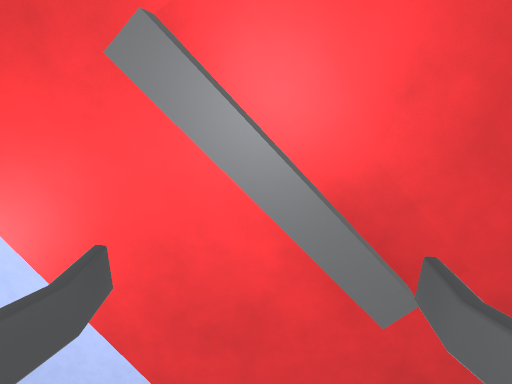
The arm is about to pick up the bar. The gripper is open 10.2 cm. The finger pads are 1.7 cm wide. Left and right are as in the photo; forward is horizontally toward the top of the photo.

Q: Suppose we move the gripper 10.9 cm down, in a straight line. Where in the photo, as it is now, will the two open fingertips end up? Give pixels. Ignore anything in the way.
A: (186, 172) and (345, 177)

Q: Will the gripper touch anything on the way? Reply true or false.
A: false
